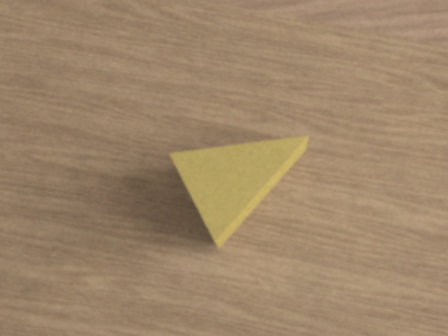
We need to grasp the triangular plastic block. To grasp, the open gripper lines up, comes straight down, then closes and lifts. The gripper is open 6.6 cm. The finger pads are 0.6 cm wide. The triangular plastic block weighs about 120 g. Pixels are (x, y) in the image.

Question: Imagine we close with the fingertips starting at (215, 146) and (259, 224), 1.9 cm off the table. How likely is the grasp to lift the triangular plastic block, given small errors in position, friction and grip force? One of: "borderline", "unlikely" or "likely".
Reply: likely
